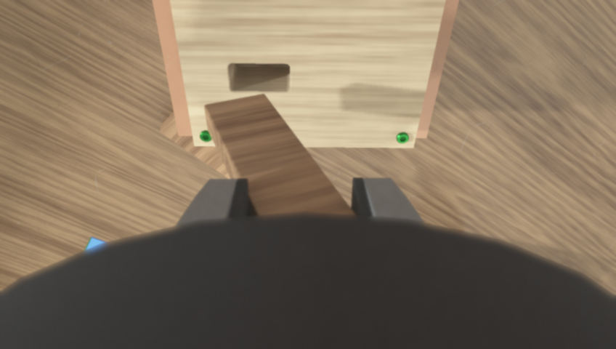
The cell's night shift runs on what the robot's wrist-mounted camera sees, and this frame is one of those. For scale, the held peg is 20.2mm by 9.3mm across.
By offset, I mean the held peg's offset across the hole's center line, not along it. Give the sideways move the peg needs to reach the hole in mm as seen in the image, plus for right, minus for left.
+6 mm
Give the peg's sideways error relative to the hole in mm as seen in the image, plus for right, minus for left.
-6 mm
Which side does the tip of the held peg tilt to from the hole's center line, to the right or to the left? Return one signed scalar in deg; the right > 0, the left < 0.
-19.8
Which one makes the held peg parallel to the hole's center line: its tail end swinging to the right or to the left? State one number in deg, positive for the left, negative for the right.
19.8
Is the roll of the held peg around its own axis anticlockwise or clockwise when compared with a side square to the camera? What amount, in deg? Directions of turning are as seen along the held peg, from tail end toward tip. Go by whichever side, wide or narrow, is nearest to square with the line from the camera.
Clockwise, 21.8°
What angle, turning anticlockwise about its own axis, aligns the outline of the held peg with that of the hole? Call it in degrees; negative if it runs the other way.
-1.0
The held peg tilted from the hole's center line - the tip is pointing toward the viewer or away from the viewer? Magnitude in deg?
Away, 9.5°
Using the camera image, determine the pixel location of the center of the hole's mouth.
[259, 78]
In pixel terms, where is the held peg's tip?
[236, 111]
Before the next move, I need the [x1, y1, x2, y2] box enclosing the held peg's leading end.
[203, 93, 266, 130]
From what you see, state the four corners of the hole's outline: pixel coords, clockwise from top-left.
[227, 63], [290, 64], [290, 92], [230, 91]
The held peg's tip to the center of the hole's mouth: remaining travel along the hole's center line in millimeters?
23 mm
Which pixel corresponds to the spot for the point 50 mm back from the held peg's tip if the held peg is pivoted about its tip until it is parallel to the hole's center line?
[216, 224]
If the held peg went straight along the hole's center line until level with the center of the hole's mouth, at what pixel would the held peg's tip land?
[242, 77]
